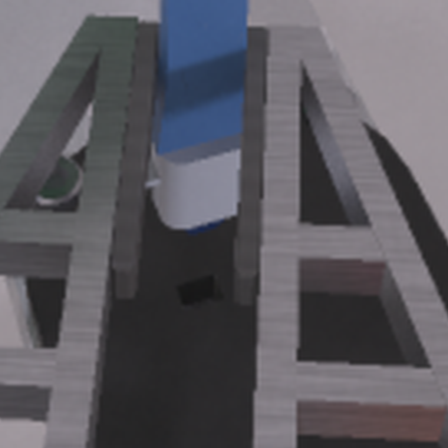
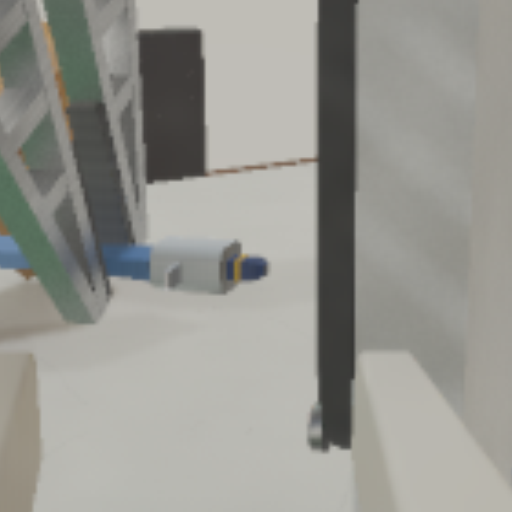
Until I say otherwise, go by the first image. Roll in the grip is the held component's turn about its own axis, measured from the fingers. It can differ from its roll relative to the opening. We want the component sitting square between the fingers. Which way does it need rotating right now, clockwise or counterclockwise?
It needs rotating clockwise, by 22°.
